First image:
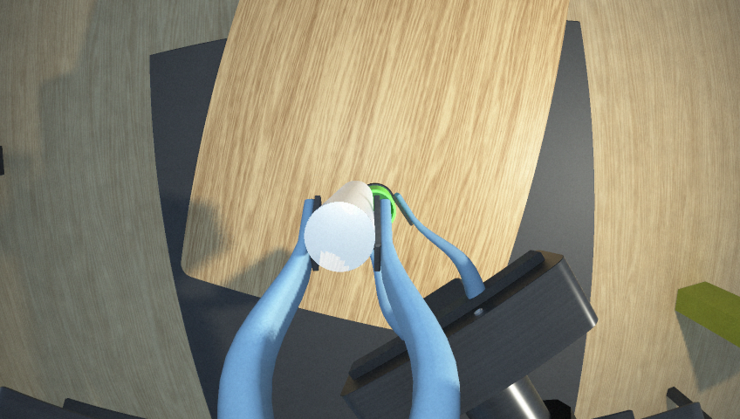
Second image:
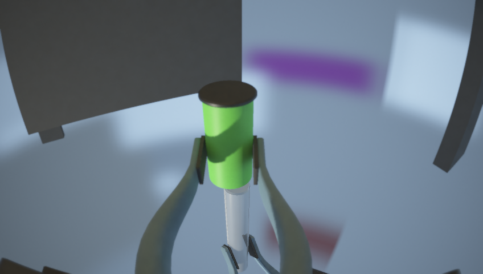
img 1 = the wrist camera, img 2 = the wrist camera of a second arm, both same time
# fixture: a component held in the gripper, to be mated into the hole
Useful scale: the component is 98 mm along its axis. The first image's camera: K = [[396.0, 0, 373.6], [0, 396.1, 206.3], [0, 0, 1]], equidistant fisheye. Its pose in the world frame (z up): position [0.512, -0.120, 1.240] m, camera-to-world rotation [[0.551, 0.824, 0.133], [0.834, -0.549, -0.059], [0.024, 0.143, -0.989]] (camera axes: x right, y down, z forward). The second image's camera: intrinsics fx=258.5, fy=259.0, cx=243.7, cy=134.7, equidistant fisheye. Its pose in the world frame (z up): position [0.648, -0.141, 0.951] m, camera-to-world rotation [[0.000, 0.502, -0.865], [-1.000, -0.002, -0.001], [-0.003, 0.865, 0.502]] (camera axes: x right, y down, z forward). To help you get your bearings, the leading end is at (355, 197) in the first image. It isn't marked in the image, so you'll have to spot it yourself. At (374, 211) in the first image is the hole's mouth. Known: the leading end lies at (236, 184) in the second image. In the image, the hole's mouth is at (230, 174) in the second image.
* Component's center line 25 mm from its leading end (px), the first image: (353, 203)
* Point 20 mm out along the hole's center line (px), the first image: (374, 215)
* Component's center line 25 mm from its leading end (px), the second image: (237, 211)
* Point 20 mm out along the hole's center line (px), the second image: (231, 200)
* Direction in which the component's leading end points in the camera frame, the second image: [0.01, -0.85, -0.53]
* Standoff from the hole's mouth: 19.2 mm
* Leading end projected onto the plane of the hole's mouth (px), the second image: (236, 160)
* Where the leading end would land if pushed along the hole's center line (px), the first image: (357, 194)
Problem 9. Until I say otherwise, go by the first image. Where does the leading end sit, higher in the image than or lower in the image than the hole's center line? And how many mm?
8.6 mm higher
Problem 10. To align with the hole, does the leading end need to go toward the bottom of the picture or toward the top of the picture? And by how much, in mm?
8.6 mm down
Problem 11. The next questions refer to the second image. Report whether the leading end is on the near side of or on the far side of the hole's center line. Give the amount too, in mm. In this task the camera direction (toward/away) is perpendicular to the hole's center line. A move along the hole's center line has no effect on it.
11.9 mm to the far side
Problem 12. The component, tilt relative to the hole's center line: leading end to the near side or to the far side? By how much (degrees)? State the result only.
1° to the far side
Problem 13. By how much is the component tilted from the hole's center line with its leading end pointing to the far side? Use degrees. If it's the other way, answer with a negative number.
1
